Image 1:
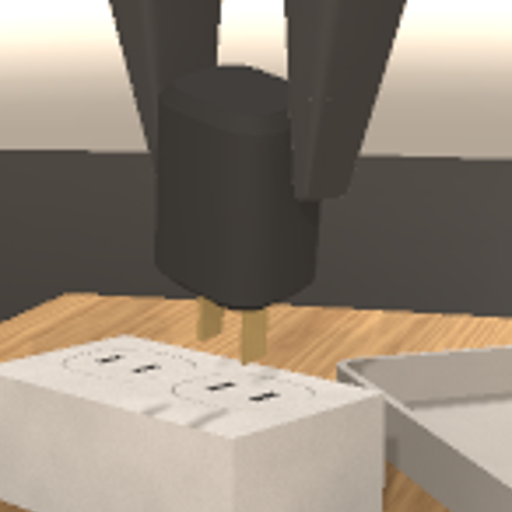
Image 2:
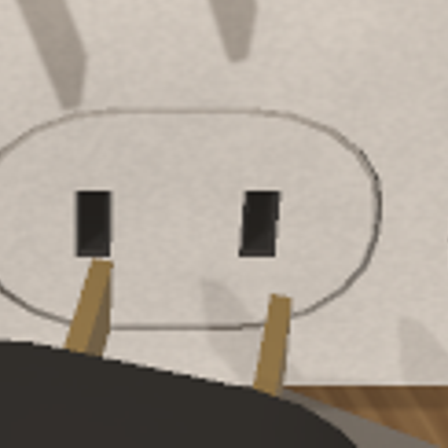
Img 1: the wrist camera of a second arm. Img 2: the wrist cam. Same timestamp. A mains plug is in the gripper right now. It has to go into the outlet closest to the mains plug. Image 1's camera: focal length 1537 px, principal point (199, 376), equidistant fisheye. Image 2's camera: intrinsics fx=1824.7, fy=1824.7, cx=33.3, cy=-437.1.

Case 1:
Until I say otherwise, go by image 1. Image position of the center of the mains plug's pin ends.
(230, 348)
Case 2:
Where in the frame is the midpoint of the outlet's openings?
(242, 391)
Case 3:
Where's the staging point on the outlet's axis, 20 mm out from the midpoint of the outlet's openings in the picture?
(241, 299)
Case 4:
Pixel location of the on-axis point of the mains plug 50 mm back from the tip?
(241, 129)
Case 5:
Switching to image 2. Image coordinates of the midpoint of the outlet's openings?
(176, 224)
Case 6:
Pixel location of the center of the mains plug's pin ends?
(189, 309)
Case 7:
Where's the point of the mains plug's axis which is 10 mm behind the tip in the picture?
(163, 416)
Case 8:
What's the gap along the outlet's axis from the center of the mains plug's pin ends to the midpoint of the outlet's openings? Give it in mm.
9.9 mm
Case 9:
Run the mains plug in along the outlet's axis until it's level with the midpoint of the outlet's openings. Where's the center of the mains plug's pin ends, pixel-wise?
(180, 196)
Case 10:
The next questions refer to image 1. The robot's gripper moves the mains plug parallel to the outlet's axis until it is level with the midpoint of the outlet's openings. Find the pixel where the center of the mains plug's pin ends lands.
(231, 394)
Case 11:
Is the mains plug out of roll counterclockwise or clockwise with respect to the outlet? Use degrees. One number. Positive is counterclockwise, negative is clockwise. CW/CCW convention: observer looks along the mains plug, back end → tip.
0
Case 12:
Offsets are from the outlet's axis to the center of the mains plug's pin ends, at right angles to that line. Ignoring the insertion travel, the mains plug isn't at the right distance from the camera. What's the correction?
Move it farther from the camera.
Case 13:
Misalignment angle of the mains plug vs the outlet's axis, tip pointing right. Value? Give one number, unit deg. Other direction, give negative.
-3
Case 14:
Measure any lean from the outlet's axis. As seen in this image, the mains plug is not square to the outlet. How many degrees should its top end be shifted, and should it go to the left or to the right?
3 degrees, to the left
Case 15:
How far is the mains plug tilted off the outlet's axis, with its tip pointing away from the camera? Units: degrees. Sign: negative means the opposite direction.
17
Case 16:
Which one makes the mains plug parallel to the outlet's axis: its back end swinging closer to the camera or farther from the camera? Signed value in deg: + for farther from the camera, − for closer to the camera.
17
